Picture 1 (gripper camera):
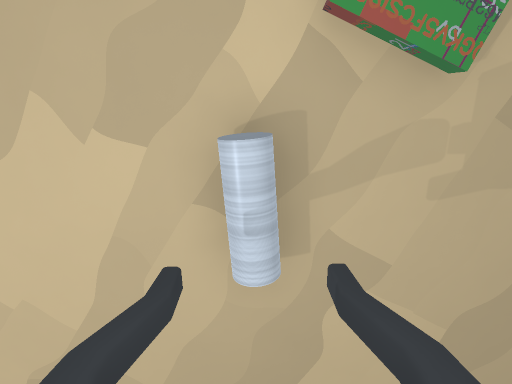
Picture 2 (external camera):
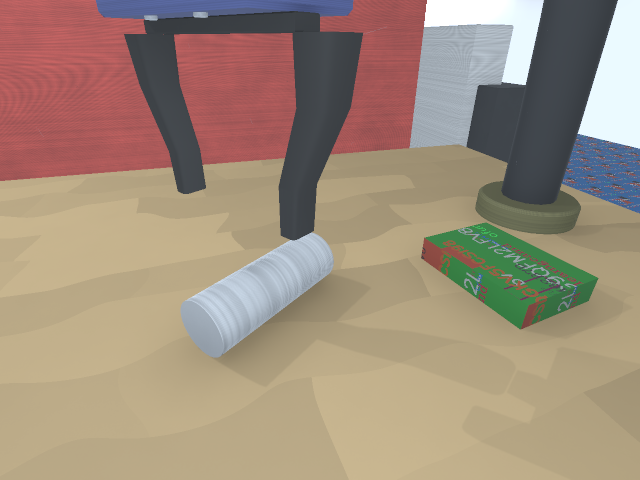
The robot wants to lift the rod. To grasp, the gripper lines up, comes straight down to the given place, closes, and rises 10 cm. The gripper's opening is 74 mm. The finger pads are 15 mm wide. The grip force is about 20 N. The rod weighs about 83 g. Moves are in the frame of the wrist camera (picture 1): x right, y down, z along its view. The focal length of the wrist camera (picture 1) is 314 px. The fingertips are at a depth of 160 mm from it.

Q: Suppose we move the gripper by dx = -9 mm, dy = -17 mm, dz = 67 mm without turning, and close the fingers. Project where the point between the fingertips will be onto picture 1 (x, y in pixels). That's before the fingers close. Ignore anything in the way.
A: [242, 229]

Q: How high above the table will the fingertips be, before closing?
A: 7 mm

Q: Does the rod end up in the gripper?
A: Yes.

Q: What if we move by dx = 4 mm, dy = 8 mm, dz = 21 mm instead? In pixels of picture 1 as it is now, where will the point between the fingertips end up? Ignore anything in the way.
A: [261, 281]

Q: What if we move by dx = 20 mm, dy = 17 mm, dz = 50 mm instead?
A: [284, 283]

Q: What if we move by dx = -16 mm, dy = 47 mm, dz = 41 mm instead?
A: [230, 334]

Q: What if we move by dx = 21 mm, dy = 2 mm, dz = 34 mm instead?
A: [288, 266]
